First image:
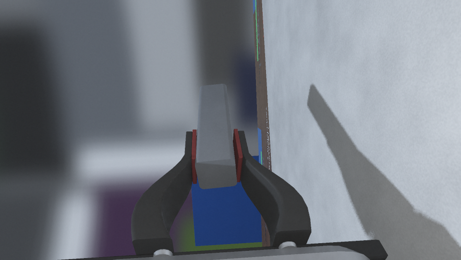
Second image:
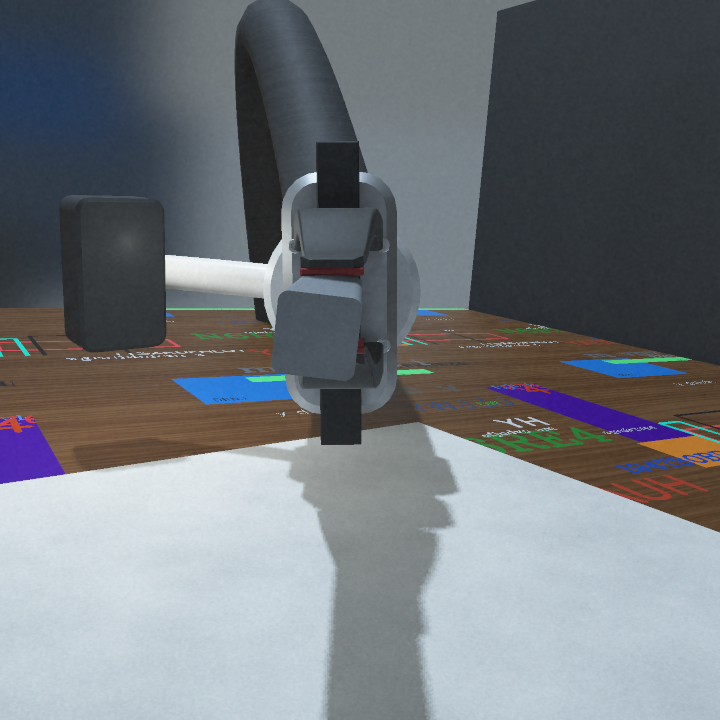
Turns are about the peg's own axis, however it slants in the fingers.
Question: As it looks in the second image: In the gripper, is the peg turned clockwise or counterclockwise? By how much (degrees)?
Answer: Clockwise, 7.4 degrees
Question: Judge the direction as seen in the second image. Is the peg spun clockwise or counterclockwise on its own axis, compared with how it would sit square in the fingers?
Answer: Clockwise
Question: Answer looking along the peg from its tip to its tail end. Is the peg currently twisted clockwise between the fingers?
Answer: Yes
